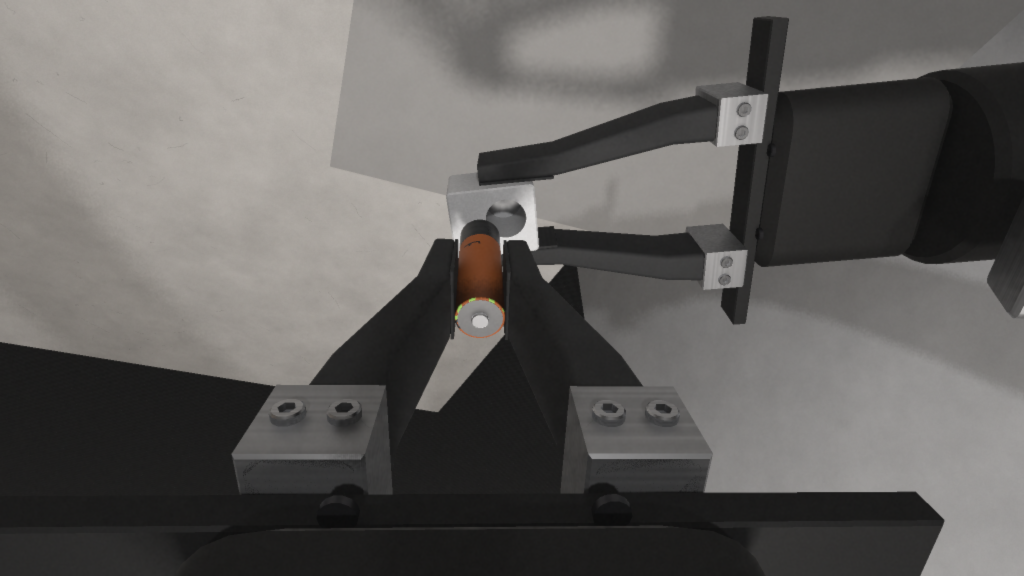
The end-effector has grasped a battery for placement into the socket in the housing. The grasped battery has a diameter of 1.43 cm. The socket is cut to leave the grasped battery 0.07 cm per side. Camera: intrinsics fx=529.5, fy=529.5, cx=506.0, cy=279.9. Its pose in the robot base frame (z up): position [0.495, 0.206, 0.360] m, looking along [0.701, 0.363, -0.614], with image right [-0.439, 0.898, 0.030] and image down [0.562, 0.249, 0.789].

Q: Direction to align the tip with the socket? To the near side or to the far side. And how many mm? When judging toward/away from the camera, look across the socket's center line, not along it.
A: 0.3 mm to the near side
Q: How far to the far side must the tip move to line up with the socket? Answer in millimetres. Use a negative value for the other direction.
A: -0.3
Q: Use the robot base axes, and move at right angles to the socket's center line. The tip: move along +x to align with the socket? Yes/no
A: no
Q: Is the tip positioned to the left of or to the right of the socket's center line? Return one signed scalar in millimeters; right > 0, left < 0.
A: -10.3
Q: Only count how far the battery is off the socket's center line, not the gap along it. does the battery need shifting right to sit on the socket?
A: yes
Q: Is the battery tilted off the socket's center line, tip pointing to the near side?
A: yes
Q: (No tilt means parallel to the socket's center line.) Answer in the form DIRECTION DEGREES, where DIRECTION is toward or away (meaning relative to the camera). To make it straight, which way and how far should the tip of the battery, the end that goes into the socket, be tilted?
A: away 4.0
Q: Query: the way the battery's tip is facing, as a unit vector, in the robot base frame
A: [0.31, 0.14, -0.94]
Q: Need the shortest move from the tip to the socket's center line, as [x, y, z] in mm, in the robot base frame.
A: [-5.1, 8.9, -0.6]
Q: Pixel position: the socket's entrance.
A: (506, 218)
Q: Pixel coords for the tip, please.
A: (480, 236)
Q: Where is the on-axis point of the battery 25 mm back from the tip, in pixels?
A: (480, 272)
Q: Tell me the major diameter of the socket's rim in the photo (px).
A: 41
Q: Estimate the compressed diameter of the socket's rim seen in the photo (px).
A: 38
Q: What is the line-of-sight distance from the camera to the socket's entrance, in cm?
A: 20.6 cm
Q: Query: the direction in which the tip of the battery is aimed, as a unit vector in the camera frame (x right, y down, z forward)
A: [-0.04, -0.53, 0.85]
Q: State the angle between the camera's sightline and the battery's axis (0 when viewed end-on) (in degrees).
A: 27.5
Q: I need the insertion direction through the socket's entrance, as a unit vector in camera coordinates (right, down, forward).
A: [-0.05, -0.47, 0.88]
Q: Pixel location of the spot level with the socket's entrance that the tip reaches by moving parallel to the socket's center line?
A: (479, 221)
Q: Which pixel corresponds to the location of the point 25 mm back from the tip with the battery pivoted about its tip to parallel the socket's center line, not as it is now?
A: (480, 268)
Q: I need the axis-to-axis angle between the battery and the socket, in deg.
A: 4.1
